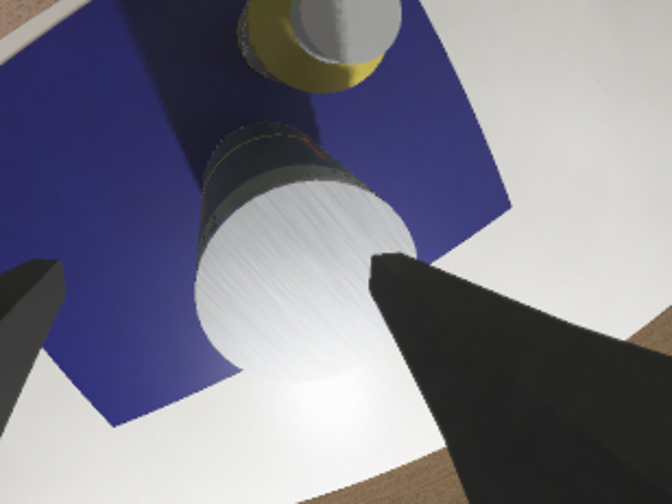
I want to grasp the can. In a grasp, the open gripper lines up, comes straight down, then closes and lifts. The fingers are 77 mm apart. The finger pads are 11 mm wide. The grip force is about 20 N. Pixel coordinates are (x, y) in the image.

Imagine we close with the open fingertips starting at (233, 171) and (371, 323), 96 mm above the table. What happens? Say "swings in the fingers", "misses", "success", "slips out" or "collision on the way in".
success
